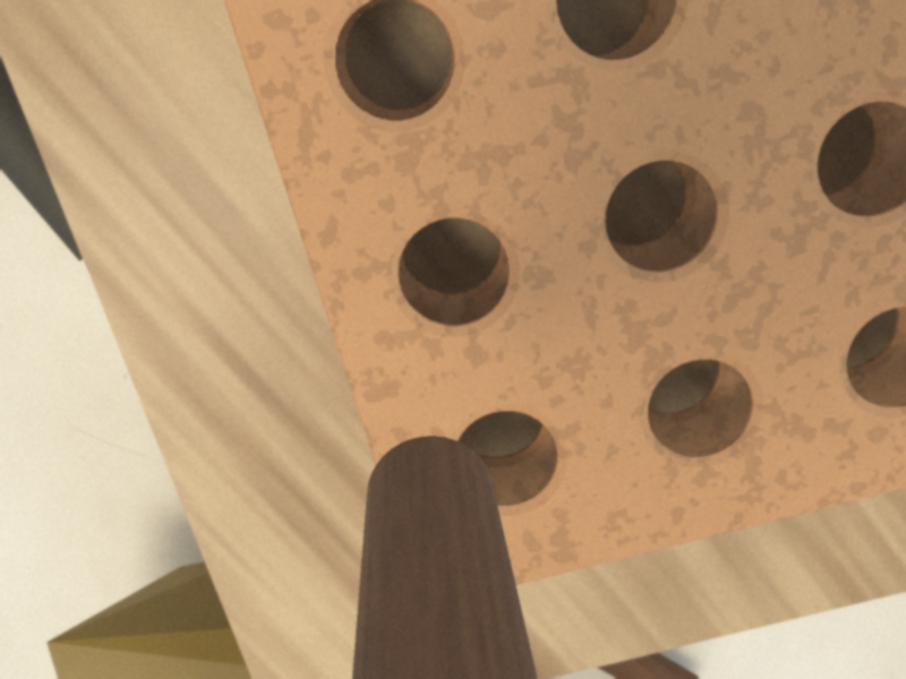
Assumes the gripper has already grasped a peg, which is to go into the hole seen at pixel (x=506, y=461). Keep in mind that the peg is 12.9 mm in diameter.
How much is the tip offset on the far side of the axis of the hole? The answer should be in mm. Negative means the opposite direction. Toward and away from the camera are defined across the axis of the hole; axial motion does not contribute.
-18.6
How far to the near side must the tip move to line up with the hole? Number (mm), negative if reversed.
-18.6
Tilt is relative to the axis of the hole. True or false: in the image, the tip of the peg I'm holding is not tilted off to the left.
False
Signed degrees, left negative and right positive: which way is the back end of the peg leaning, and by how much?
+2°
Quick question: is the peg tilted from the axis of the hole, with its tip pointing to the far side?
yes
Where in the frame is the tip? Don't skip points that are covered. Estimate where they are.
(430, 495)
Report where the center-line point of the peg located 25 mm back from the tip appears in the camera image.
(440, 631)
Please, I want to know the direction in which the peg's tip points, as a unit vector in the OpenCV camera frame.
[-0.05, -0.26, 0.96]
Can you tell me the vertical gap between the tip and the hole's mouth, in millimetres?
44.4 mm
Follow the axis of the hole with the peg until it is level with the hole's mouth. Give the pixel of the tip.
(428, 353)
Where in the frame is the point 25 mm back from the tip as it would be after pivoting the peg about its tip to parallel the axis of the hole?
(432, 647)
